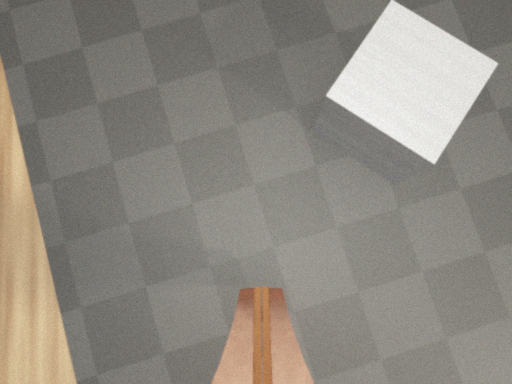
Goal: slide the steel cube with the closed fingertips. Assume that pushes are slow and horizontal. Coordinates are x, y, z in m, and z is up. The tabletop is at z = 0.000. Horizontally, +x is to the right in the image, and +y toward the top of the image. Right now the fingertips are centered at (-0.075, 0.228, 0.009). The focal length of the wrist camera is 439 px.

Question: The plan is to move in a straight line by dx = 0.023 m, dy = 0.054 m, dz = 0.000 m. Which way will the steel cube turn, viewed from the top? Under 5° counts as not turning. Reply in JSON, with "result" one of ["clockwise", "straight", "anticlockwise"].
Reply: {"result": "clockwise"}
